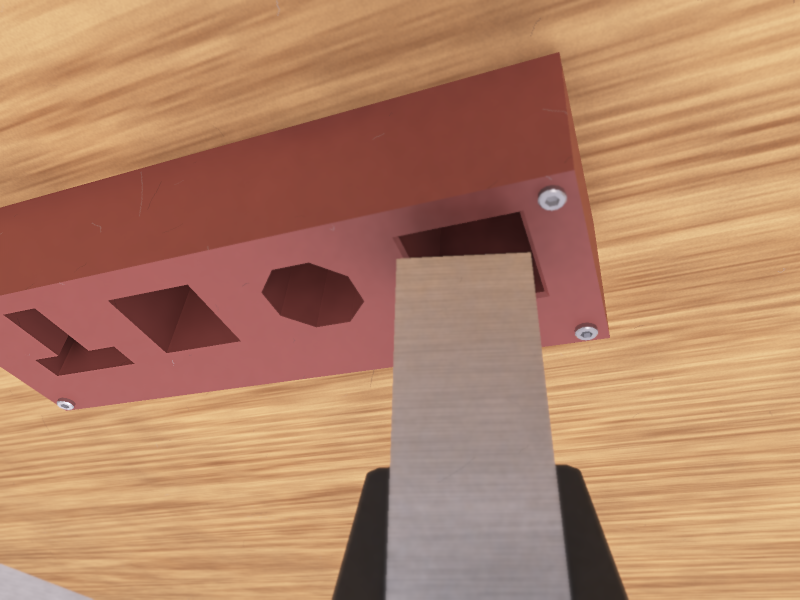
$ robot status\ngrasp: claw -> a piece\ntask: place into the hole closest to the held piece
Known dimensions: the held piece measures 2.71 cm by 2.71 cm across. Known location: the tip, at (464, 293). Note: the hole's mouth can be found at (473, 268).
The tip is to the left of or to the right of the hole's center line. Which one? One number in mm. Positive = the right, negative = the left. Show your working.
Tip at (464, 293), hole at (473, 268)
Gap along the axis ≈ 13.1 mm
Pushed straight in, it lands at (465, 249)
Its miss has a component of 8.7 px to the left
Scale that way ≈ 4.25 px/mm
Offset = 8.7 / 4.25 = 2.0 mm
Final answer: -2.0

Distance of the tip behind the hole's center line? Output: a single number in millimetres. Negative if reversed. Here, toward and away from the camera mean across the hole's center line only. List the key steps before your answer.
Tip at (464, 293), hole at (473, 268)
Gap along the axis ≈ 13.1 mm
Pushed straight in, it lands at (465, 249)
Its miss has a component of 17.9 px toward the viewer
Scale that way ≈ 2.84 px/mm
Offset = 17.9 / 2.84 = 6.3 mm
Final answer: -6.3

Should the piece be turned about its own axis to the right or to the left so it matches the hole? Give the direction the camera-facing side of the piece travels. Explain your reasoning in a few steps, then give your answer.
Across its tip, its midline runs from (403, 296) to (526, 291)
Matched to the hole, that would run from (406, 304) to (525, 281)
So it's rolled about 15° to the right
Final answer: left

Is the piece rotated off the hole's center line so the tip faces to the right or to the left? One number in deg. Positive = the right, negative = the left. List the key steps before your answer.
Tip at (464, 293)
50 mm back along its center line: (474, 525)
If it were straight, that would be at (458, 518)
The difference has a component of 15.8 px to the right
At about 5.75 px/mm, that's 15.8 / 5.75 = 2.7 mm
Its tail end leans asin(2.7 / 50) = 3° that way, so its tip points to the left
Final answer: -3

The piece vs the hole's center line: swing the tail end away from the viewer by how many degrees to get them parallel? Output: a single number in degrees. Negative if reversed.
-4
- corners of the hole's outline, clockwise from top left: (397, 239), (519, 214), (544, 294), (436, 312)
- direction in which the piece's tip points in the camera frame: [0.02, -0.83, 0.56]
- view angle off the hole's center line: 49 deg
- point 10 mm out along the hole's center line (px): (473, 300)
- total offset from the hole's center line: 6.6 mm
